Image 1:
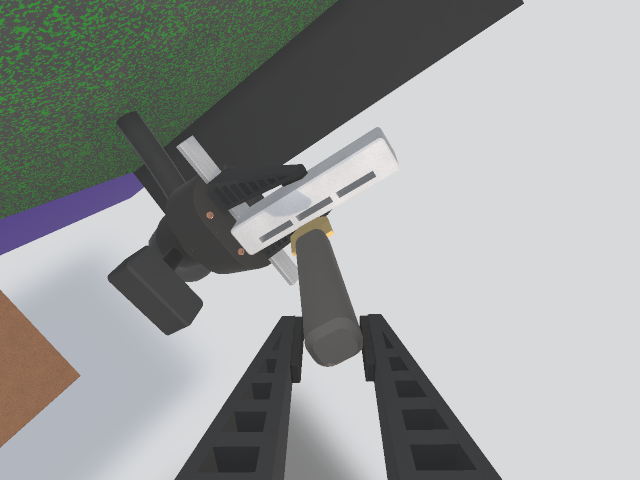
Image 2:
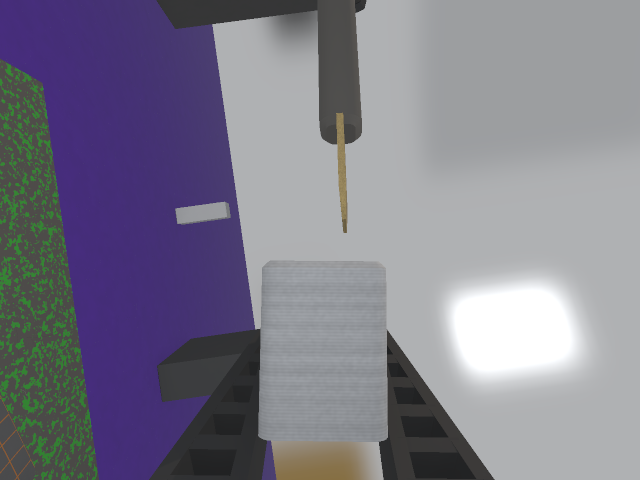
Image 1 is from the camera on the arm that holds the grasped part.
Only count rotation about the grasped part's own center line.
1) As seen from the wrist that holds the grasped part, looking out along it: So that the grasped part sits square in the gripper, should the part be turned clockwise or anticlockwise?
clockwise
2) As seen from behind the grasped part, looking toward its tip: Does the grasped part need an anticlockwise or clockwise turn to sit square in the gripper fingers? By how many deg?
27° clockwise
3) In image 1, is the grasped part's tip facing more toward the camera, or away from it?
away
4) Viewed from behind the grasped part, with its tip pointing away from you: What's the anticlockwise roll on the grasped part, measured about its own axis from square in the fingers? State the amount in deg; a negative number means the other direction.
27
